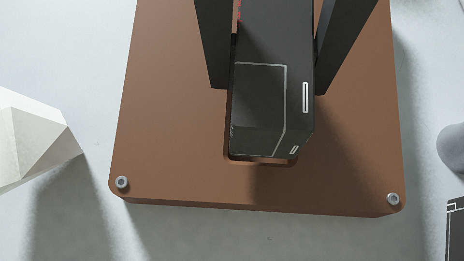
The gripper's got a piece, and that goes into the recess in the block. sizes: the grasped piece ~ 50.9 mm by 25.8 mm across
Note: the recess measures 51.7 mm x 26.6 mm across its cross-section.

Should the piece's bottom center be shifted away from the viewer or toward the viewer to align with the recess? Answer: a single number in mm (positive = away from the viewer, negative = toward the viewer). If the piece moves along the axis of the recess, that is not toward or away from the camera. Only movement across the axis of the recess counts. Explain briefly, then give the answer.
Bottom at (264, 96), recess at (262, 102)
Gap along the axis ≈ 8.7 mm
Pushed straight in, it lands at (262, 105)
Its miss has a component of 2.7 px toward the viewer
Scale that way ≈ 2.17 px/mm
Offset = 2.7 / 2.17 = 1.2 mm
=> +1.2
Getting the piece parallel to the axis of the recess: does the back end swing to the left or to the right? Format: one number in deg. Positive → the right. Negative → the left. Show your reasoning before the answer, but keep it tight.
Bottom at (264, 96)
30 mm back along its center line: (273, 60)
If it were straight, that would be at (273, 61)
The difference has a component of 0.1 px to the left
At about 3.03 px/mm, that's 0.1 / 3.03 = 0.0 mm
Its back end leans asin(0.0 / 30) = 0° that way
=> 0
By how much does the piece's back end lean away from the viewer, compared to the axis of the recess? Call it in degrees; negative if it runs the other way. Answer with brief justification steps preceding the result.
If it were straight, the piece would be seen about 24° from end-on
It's seen about 24° from end-on
Its back end leans 24 - 24 = 0°
=> 0
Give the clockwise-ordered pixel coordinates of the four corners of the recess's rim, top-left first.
(234, 46), (293, 50), (292, 163), (227, 159)
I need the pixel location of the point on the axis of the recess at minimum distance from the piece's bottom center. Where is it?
(264, 94)
